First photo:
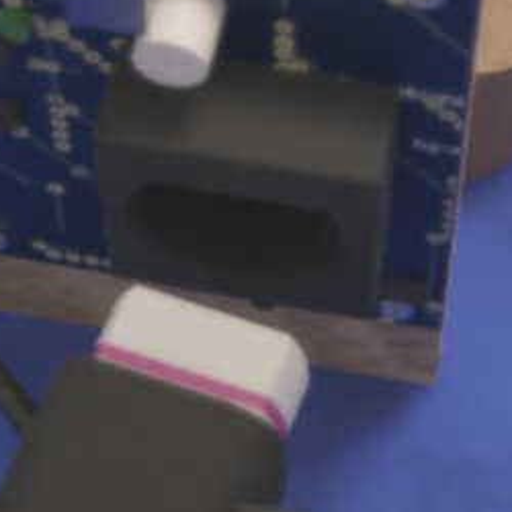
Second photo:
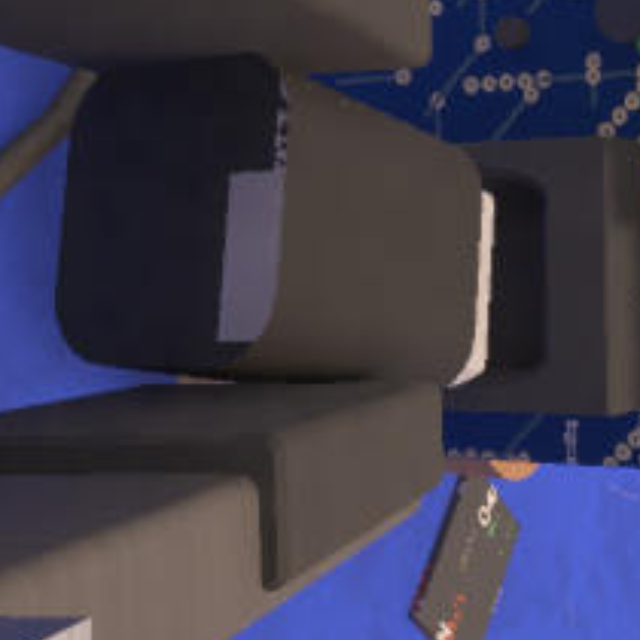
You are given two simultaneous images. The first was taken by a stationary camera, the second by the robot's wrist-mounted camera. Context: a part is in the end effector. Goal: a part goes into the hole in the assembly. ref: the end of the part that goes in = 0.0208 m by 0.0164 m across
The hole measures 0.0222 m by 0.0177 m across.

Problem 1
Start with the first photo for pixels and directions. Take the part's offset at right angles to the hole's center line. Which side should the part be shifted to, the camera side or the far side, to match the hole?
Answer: The far side, 2.3 mm.
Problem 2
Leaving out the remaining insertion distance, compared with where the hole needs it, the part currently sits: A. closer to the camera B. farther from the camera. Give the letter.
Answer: A
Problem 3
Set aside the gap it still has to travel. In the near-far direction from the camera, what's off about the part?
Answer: It's too near the camera.
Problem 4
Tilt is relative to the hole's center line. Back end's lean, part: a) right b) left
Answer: b
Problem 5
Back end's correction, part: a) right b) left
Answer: a
